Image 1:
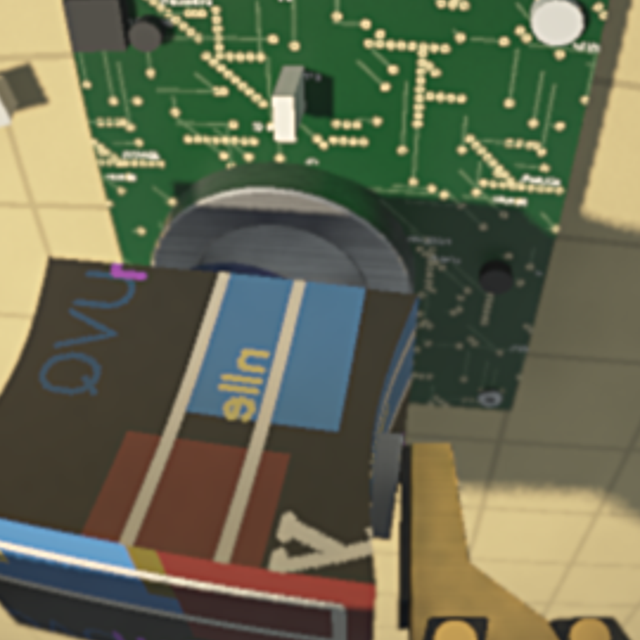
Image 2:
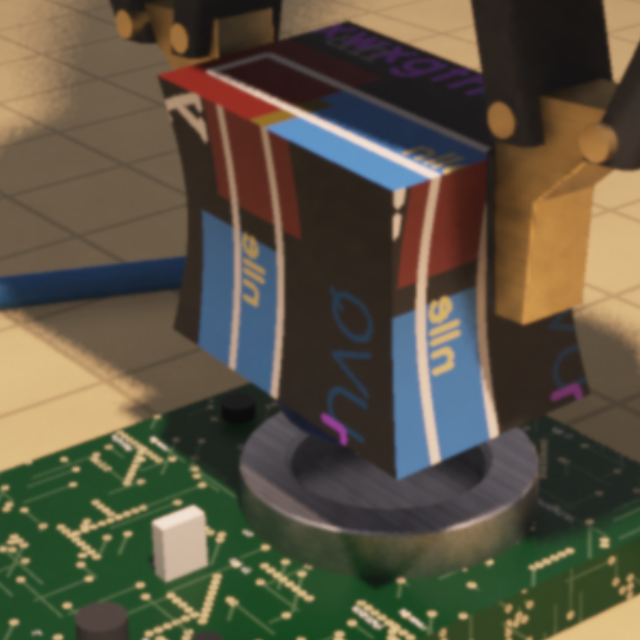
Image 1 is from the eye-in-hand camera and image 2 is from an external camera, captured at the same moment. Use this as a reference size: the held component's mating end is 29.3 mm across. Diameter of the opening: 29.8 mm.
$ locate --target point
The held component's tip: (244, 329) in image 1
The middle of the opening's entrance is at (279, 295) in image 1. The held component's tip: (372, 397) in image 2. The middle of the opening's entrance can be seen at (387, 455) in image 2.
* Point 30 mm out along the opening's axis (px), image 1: (246, 440)
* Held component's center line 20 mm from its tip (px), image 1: (211, 431)
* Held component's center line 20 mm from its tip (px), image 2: (371, 277)
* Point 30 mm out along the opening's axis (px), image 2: (384, 276)
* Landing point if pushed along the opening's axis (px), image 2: (374, 473)
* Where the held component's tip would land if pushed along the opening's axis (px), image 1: (259, 272)
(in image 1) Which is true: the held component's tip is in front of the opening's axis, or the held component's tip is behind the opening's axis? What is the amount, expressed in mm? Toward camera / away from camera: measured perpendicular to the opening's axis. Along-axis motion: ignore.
4 mm in front
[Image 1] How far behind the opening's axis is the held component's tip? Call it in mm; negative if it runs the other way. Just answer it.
-4
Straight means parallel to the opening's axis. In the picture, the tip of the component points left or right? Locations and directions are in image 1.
right
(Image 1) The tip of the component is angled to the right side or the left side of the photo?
It is angled to the right side.
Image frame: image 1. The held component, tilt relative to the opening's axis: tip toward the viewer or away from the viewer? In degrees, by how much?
1° away
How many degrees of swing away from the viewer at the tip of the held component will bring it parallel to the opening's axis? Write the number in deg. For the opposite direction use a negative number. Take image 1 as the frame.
-1
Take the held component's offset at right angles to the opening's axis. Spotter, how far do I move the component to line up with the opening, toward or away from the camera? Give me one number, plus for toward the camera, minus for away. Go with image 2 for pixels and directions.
-6 mm
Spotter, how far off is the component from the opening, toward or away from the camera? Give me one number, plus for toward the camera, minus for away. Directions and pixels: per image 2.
+6 mm
